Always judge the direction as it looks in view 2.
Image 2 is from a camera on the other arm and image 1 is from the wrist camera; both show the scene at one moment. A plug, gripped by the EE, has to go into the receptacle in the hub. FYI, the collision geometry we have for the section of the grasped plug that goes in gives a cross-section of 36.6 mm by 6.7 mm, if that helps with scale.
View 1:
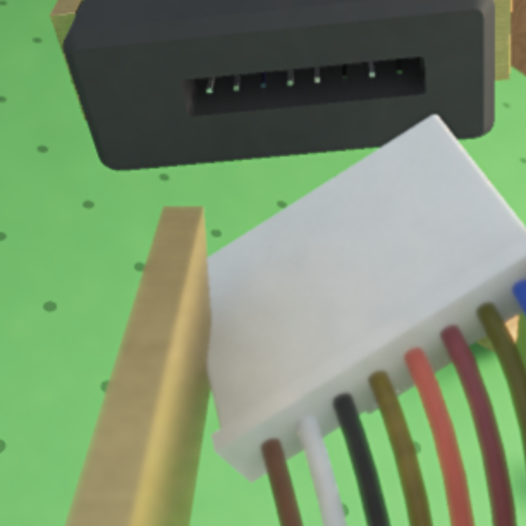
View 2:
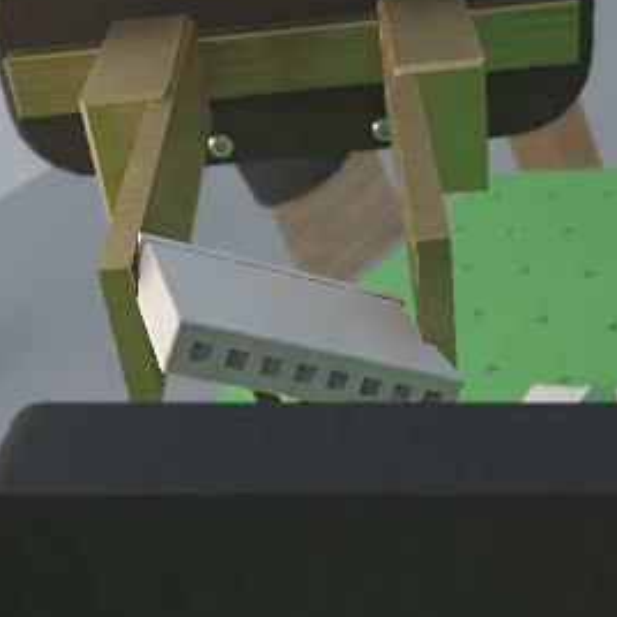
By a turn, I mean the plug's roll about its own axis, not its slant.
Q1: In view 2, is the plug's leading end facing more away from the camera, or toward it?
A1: toward
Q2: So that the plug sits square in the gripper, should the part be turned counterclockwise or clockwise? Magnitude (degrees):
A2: 27° counterclockwise
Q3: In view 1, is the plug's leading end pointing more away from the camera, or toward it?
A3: away
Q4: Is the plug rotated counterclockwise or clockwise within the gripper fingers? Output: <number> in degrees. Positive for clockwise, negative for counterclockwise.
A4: +27
